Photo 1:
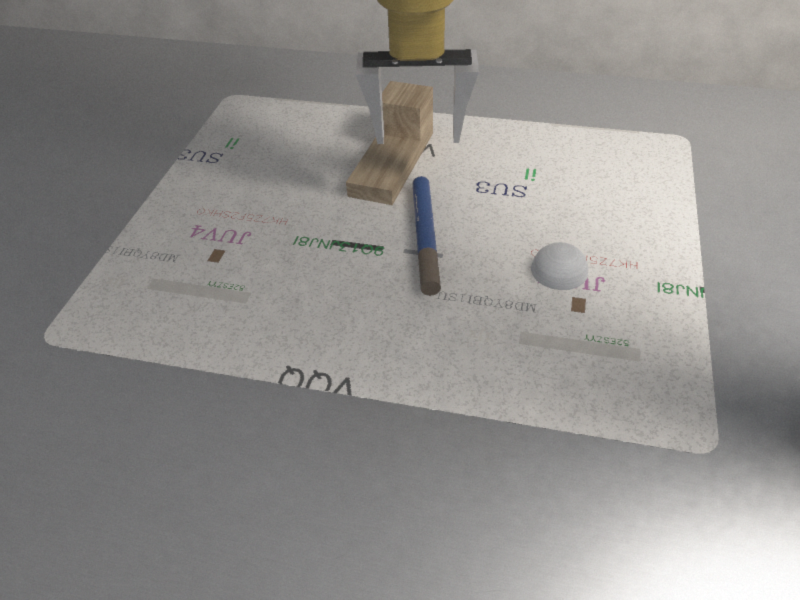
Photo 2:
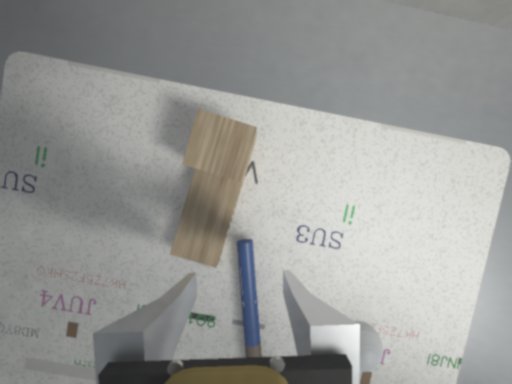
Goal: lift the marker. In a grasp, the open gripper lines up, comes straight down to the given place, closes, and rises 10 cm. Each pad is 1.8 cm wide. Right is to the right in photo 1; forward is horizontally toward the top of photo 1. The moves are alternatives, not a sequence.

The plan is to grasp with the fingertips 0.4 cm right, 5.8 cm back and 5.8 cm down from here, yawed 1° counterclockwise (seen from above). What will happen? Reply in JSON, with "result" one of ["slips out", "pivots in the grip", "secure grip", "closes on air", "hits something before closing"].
{"result": "secure grip"}

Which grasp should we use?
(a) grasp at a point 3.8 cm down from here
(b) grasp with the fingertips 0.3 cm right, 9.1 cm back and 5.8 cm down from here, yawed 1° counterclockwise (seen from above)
(b)

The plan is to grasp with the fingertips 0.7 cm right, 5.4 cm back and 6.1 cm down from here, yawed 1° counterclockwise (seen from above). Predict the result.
It's held firmly, and lifts cleanly.

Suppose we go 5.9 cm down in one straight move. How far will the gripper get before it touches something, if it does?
About 4.9 cm
